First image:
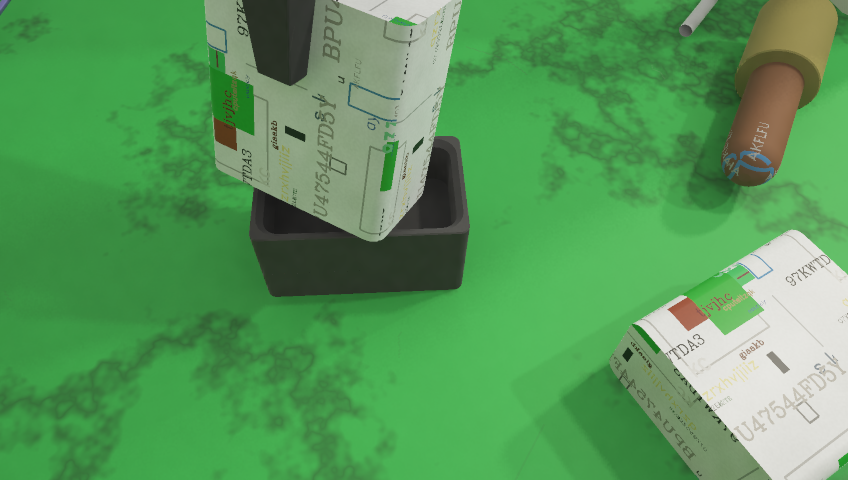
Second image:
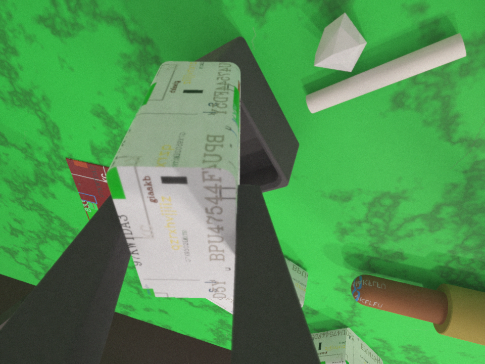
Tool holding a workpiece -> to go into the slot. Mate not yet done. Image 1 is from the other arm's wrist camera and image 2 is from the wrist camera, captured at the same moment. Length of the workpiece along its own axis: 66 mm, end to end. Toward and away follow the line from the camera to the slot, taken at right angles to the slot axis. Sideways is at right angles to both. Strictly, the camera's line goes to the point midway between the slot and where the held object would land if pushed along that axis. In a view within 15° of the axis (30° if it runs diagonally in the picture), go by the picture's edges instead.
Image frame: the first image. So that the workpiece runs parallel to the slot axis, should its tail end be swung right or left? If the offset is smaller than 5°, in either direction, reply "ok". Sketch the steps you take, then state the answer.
Leading end at (320, 177)
50 mm back along its center line: (330, 28)
If it were straight, that would be at (299, 51)
The difference has a component of 33.7 px right
At about 3.91 px/mm, that's 33.7 / 3.91 = 8.6 mm
Its tail end leans asin(8.6 / 50) = 10° that way, so its leading end points left
Final answer: Left
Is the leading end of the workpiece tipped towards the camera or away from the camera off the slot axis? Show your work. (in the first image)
If it were straight, the workpiece would be seen about 40° from end-on
It's seen about 51° from end-on
Its tail end leans 51 - 40 = 11° away from the camera, so its leading end points towards the camera
Final answer: Towards
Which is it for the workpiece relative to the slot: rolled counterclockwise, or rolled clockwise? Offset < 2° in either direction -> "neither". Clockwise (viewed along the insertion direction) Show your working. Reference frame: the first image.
Across its leading end, its midline runs from (243, 141) to (403, 215)
Matched to the slot, that would run from (222, 170) to (414, 184)
So it's rolled about 31° clockwise
Final answer: Clockwise
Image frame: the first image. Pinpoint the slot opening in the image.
(359, 184)
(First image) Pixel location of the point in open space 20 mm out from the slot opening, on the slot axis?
(356, 142)
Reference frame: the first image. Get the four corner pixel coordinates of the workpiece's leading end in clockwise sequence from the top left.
(209, 165), (273, 119), (427, 188), (377, 246)
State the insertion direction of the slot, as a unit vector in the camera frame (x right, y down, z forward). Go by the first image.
[-0.02, 0.55, 0.83]
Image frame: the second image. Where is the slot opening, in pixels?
(221, 142)
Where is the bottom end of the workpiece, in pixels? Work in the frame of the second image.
(204, 127)
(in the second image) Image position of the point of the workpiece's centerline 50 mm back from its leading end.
(189, 206)
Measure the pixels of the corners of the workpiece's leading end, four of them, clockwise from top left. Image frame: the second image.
(157, 61), (240, 62), (239, 178), (175, 177)
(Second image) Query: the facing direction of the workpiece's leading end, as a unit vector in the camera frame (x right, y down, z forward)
[0.01, -0.66, 0.75]
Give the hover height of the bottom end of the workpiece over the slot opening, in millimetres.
4.8 mm
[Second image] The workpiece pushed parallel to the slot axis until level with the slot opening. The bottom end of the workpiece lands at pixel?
(207, 122)
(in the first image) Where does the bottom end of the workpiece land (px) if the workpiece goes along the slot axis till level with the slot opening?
(322, 186)
